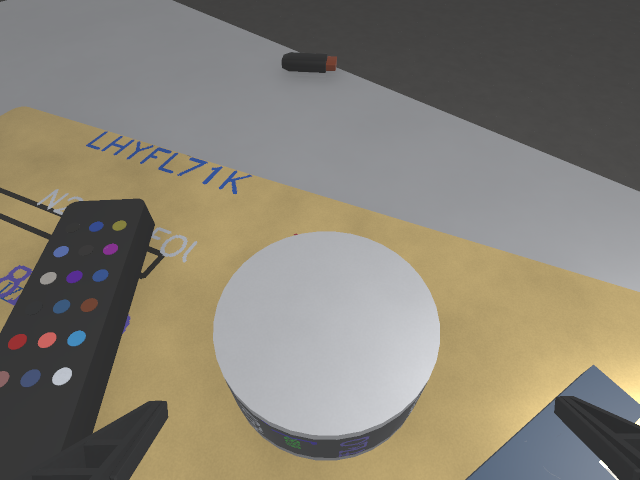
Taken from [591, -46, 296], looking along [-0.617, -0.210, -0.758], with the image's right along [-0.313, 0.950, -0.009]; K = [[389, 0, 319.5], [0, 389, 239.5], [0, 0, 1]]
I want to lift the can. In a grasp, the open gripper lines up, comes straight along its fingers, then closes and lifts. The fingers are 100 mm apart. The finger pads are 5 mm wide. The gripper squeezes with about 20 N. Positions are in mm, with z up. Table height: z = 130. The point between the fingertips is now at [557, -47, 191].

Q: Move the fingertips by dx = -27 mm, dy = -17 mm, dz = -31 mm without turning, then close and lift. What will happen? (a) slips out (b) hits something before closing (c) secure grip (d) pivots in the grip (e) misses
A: c

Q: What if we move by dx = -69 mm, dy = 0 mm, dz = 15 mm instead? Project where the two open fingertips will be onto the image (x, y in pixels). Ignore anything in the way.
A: [267, 194] and [561, 191]
